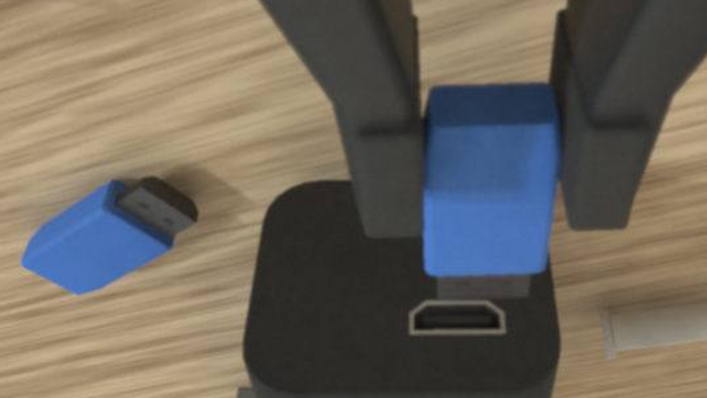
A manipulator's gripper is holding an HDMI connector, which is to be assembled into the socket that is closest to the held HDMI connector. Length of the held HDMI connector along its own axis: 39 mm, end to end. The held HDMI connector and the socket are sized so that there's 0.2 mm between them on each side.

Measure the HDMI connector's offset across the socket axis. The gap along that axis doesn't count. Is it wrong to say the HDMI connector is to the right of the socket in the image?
No
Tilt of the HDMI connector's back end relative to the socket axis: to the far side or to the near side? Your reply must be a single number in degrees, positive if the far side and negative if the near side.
1.0
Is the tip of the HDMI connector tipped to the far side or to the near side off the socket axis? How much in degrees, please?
1.0° to the near side
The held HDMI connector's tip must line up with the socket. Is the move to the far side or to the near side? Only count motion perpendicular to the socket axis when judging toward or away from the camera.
Far side
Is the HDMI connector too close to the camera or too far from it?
Too close
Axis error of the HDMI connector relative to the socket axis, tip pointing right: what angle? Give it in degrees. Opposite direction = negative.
0.4
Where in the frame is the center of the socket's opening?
[456, 317]
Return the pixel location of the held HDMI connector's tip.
[481, 287]
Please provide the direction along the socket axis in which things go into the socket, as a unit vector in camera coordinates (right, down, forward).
[0.01, 0.71, 0.70]
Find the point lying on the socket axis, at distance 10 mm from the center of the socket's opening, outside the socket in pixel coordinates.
[458, 283]
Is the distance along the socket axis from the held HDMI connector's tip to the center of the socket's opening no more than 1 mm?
No
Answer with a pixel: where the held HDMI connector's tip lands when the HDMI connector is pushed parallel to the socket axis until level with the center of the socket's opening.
[478, 325]
